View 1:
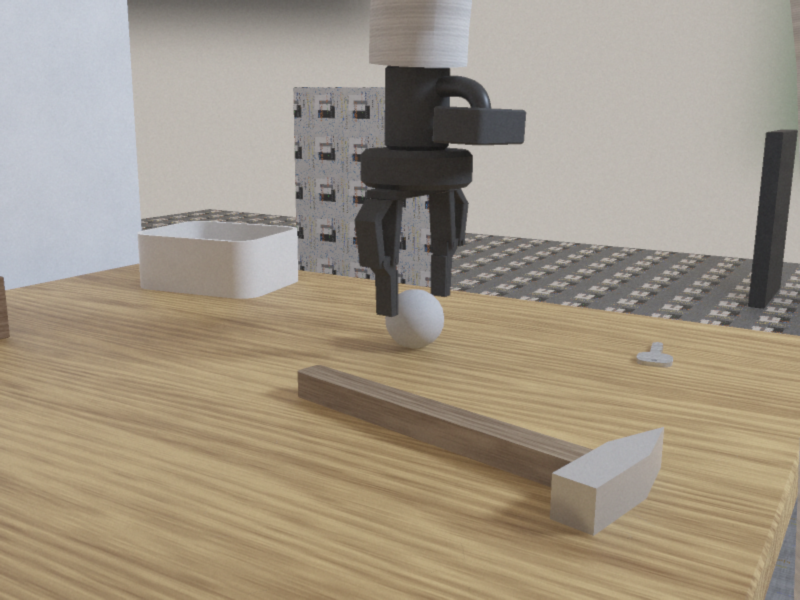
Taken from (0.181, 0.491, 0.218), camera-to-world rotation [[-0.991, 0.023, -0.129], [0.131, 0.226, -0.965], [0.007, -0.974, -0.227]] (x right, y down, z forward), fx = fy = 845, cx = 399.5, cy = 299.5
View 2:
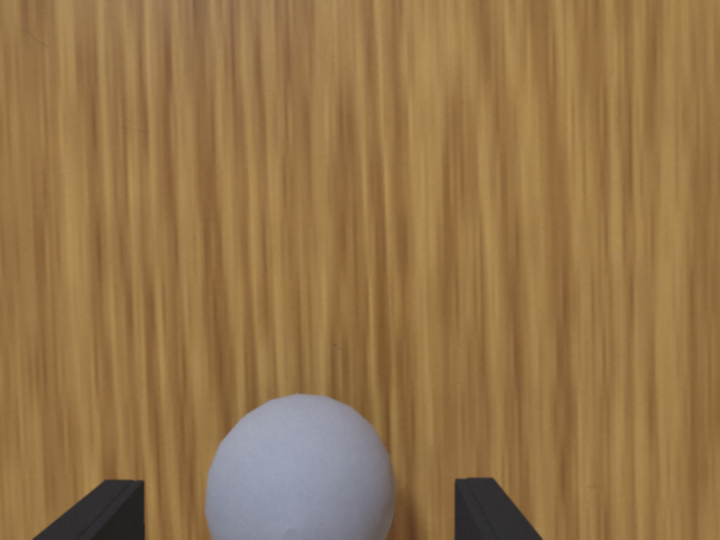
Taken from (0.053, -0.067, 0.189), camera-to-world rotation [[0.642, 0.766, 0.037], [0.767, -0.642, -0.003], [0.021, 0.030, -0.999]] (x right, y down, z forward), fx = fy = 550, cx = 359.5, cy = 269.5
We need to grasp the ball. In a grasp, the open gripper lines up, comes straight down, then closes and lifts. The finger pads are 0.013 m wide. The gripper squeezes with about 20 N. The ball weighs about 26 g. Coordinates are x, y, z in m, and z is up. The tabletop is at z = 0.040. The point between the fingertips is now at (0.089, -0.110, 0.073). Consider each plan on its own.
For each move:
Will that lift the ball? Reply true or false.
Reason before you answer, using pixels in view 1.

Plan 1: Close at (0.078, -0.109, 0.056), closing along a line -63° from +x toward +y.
Open fingertips: (403, 317) and (456, 336)
Their height above the table: 0.016 m
Way in: clear.
The fingers overlap it by 0.028 m from their tips.
Width at the pads: 0.043 m
Once gripped, the pads press on it head-on.
Weight: about 26 g
Center of mass: (414, 318), 0.008 m horizontally from the middle of where it's gripped
The pads can hold that.
Answer: true

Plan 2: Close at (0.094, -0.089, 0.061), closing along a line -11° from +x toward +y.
Open fingertips: (366, 326) and (458, 328)
Their height above the table: 0.021 m
Way in: clear.
The fingers overlap it by 0.016 m from their tips.
They meet a corner or a slope.
That's too steep for friction to hold.
Answer: false

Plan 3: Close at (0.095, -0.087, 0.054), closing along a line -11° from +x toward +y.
Open fingertips: (365, 337) and (457, 339)
Their height above the table: 0.014 m
Way in: clear.
The fingers overlap it by 0.020 m from their tips.
They meet a corner or a slope.
That's too steep for friction to hold.
Answer: false

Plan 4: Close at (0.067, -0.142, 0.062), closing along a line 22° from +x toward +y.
Open fingertips: (399, 312) and (471, 302)
Their height above the table: 0.022 m
Way in: a finger hits the ball at (400, 295).
Answer: false

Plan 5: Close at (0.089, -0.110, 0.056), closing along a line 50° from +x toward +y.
Open fingertips: (390, 336) and (437, 317)
Their height above the table: 0.016 m
Way in: clear.
The fingers overlap it by 0.028 m from their tips.
Width at the pads: 0.043 m
Once gripped, the pads press on it head-on.
Weight: about 26 g
Center of mass: (414, 318), 0.001 m horizontally from the middle of where it's gripped
The pads can hold that.
Answer: true

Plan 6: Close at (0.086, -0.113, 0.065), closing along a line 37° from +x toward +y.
Open fingertips: (385, 321) and (447, 306)
Their height above the table: 0.025 m
Way in: clear.
The fingers overlap it by 0.019 m from their tips.
Width at the pads: 0.042 m
Once gripped, the pads press on it about 10° from head-on.
Weight: about 26 g
Center of mass: (414, 318), 0.001 m horizontally from the middle of where it's gripped
The pads can hold that.
Answer: true
